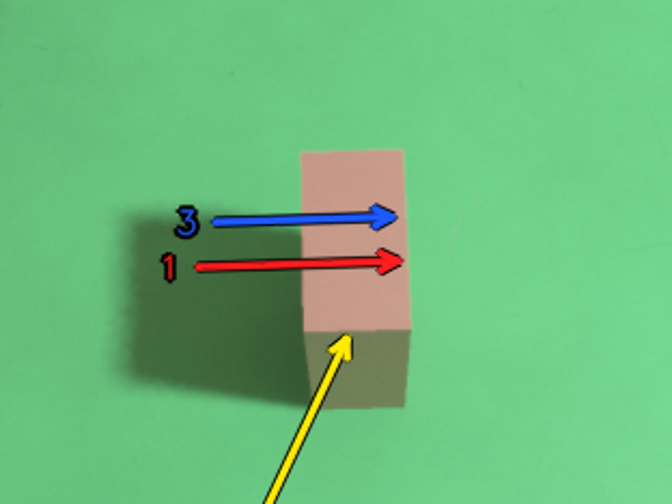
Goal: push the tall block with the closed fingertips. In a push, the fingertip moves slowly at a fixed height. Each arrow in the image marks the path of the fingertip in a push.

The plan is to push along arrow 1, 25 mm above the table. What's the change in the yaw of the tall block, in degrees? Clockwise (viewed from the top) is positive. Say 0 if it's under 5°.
60
